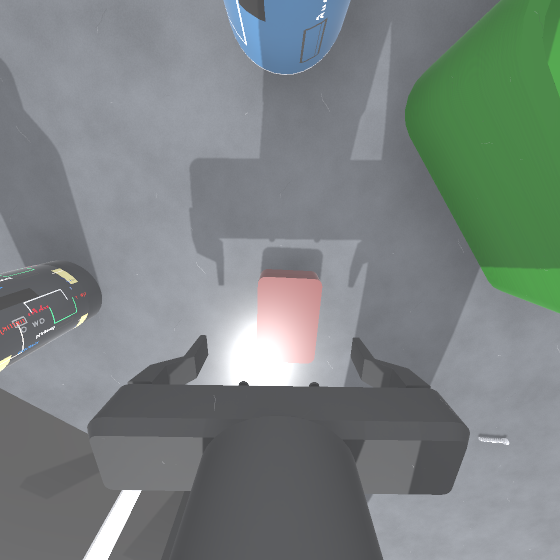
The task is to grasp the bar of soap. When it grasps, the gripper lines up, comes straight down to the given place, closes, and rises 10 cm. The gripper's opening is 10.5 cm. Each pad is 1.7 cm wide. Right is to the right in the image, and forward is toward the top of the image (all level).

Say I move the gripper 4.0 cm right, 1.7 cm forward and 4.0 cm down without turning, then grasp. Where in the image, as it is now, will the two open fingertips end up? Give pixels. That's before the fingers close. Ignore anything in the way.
[265, 302] and [385, 303]

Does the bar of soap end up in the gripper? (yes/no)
no

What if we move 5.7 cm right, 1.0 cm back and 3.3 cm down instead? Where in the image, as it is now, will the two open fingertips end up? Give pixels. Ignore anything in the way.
[285, 333] and [404, 335]

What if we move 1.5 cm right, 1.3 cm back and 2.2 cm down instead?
[235, 343] and [360, 345]

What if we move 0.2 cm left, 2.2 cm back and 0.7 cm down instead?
[210, 363] and [343, 365]

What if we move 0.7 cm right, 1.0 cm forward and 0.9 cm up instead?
[212, 340] and [367, 342]

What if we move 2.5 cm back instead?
[210, 373] and [348, 375]

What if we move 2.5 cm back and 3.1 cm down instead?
[221, 349] and [338, 351]

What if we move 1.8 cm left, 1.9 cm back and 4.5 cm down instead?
[205, 334] and [316, 336]
